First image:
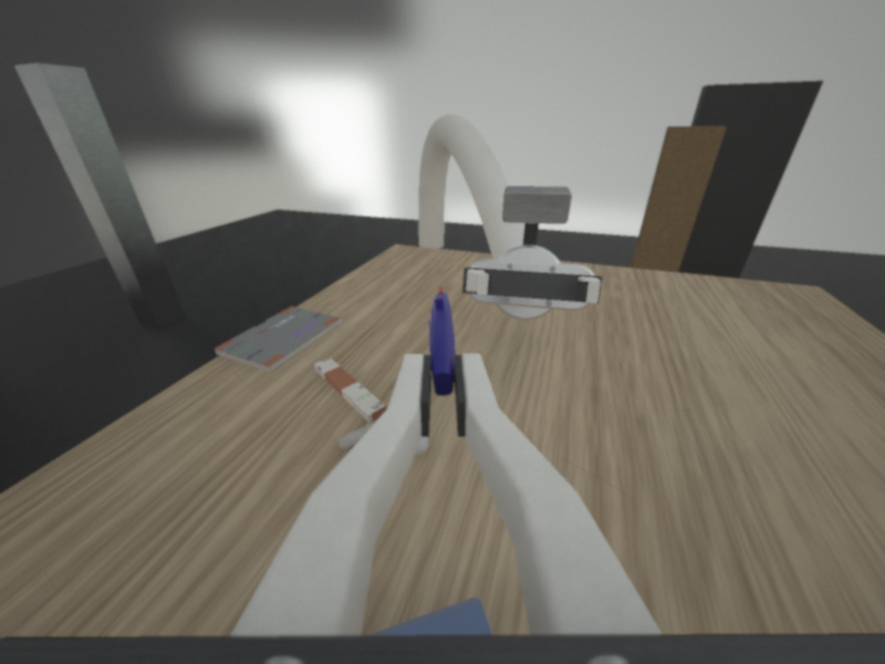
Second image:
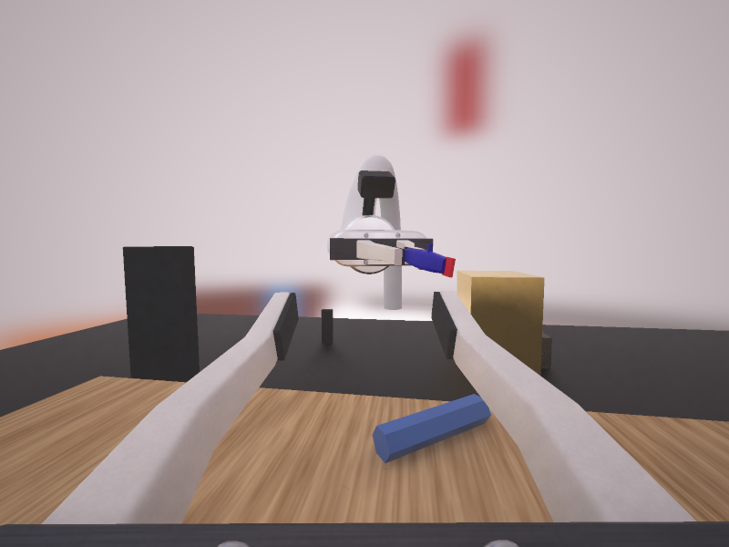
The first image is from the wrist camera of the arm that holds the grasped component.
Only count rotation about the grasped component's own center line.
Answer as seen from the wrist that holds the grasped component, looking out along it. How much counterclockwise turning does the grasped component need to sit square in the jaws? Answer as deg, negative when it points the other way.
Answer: -7
